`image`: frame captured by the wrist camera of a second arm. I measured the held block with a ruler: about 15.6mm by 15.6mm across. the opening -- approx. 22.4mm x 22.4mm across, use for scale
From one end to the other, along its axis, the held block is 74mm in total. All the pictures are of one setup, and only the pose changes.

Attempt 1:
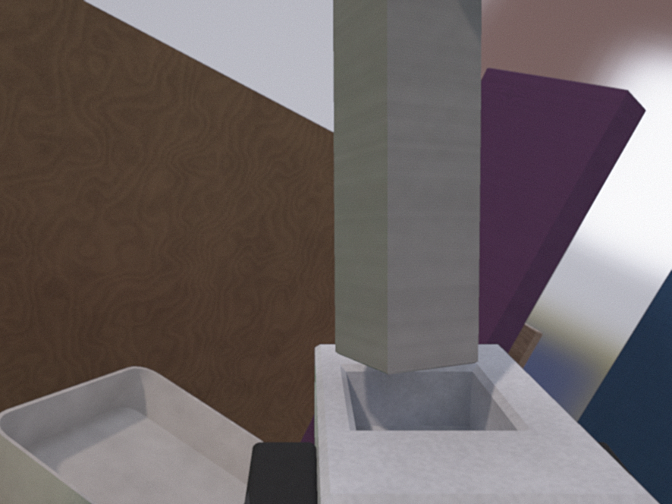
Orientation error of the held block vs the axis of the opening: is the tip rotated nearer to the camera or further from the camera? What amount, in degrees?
8° nearer

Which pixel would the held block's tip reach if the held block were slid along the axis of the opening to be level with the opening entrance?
x=402, y=392

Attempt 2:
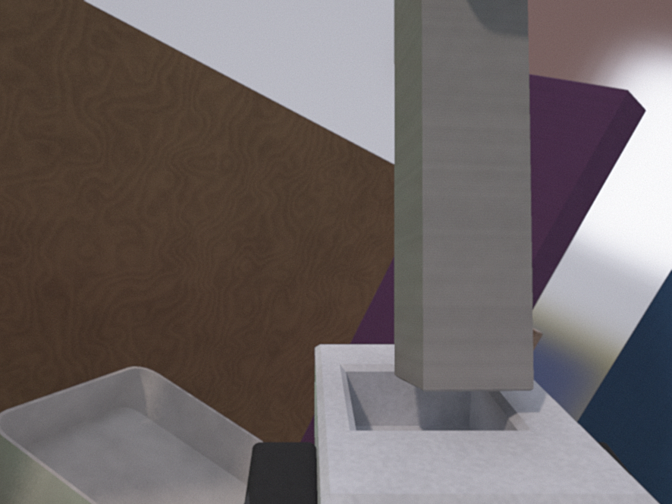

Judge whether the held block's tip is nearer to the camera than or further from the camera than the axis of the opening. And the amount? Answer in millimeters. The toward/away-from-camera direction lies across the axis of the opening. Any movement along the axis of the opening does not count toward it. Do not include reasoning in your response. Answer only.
1.2 mm nearer

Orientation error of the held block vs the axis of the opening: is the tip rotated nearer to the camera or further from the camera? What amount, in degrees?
15° nearer

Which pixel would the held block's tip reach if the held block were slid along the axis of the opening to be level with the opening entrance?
x=457, y=399

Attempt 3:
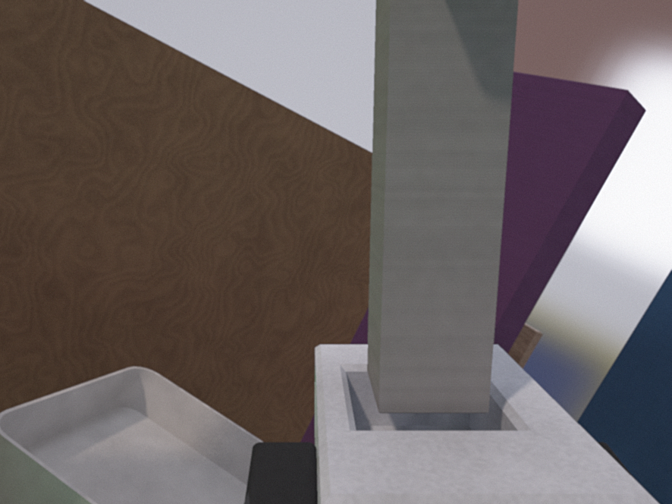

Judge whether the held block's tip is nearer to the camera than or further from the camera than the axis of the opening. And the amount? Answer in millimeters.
0.0 mm

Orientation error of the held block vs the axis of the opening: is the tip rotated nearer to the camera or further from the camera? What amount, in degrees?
0°

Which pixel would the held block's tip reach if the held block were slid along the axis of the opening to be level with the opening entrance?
x=422, y=392

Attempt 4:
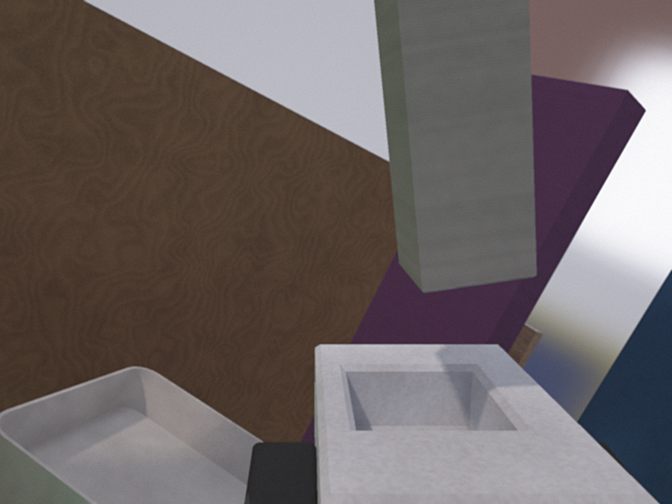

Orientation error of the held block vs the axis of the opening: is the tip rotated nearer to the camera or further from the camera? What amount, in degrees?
5° further

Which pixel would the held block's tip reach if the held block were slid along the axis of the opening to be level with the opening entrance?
x=454, y=392

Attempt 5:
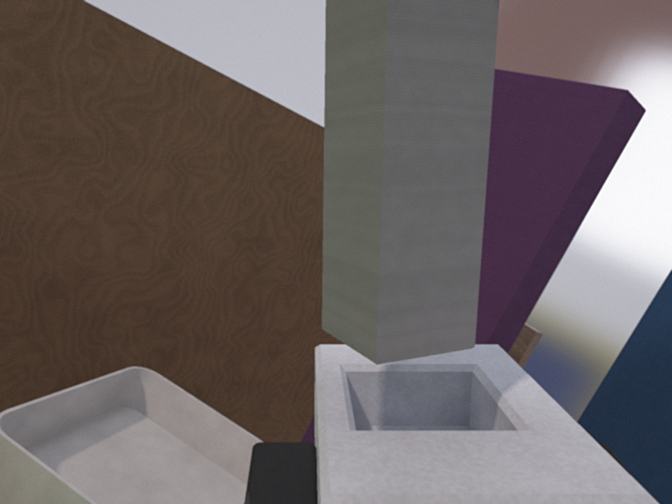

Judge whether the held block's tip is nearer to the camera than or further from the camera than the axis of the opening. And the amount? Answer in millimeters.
6.0 mm nearer

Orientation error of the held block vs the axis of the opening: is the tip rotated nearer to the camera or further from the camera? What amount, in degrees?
0°

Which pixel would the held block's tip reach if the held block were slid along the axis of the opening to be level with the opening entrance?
x=392, y=406

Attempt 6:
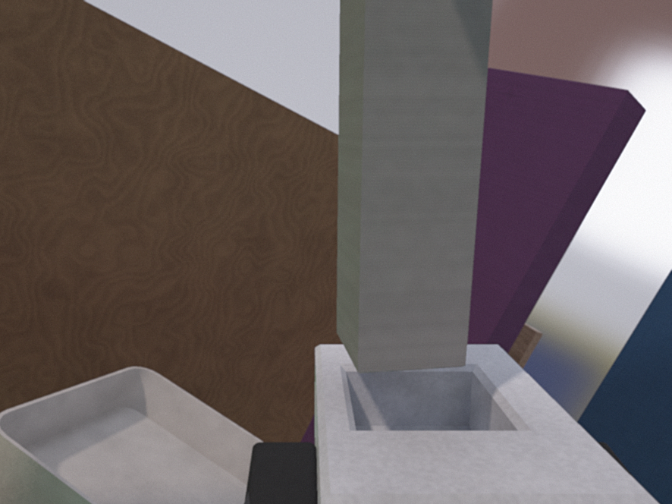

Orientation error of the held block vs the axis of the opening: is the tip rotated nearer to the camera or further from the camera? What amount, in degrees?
3° further

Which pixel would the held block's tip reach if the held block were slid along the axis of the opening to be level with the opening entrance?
x=394, y=392

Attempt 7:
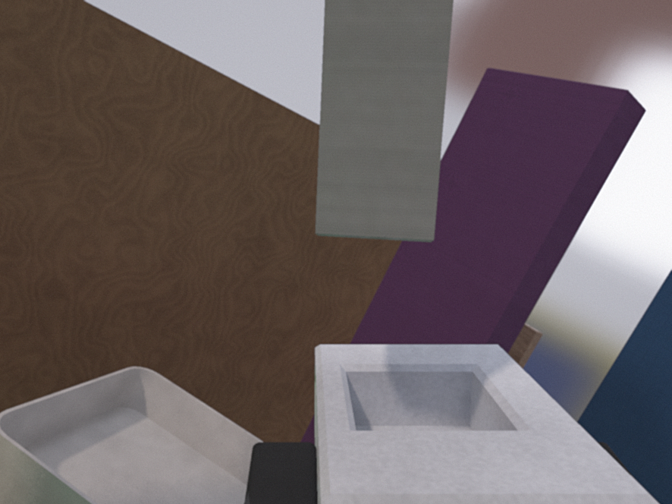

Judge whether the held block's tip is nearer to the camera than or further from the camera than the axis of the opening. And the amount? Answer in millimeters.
1.7 mm nearer

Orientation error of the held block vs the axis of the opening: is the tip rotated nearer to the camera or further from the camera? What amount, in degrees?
1° nearer

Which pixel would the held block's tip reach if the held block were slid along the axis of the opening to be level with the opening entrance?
x=371, y=393

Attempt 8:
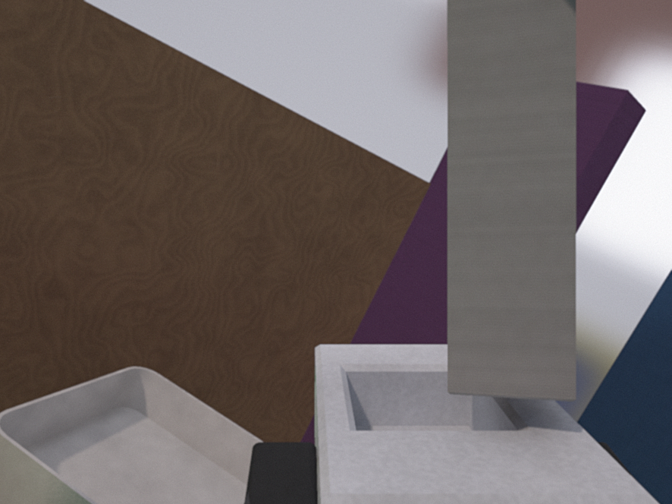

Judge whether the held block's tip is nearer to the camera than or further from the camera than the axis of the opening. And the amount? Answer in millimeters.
3.3 mm nearer

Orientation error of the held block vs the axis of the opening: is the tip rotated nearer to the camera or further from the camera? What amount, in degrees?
11° nearer

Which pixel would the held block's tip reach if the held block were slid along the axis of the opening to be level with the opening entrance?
x=504, y=411
